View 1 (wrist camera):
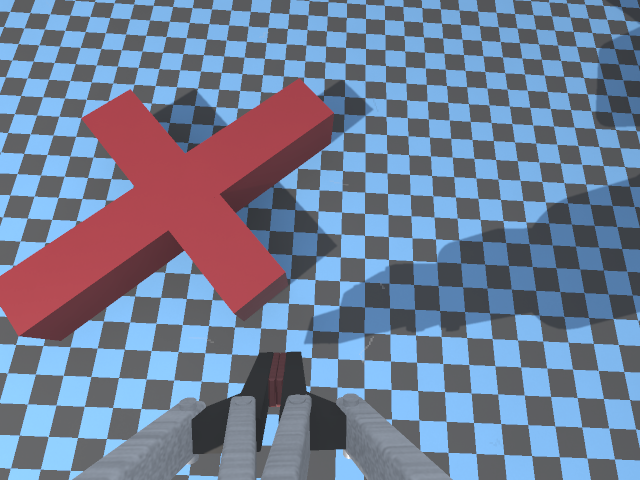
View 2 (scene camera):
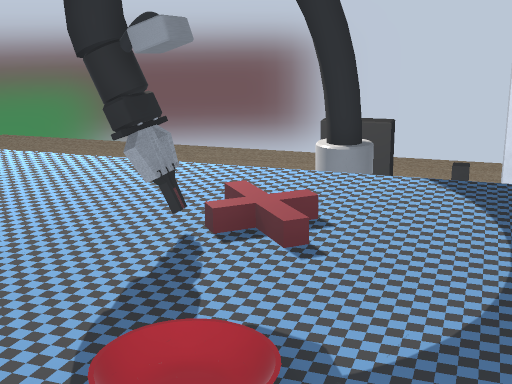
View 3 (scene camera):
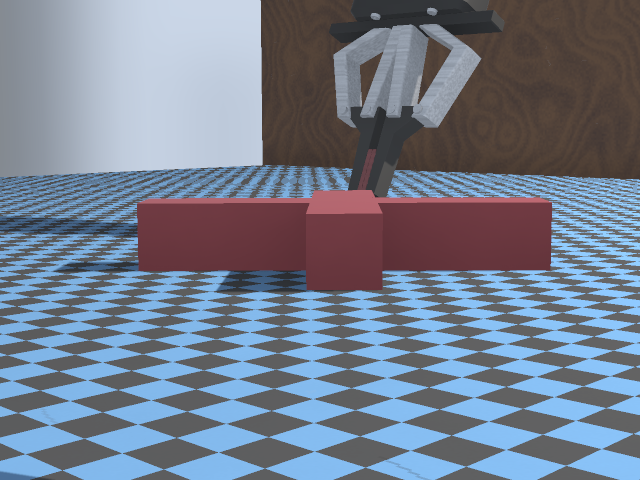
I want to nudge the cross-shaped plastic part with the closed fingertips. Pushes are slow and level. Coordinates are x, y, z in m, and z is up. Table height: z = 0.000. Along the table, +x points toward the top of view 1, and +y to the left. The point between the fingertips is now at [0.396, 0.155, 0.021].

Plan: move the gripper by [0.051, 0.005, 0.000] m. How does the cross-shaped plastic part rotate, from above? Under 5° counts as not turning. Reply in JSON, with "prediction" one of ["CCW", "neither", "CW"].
{"prediction": "CCW"}
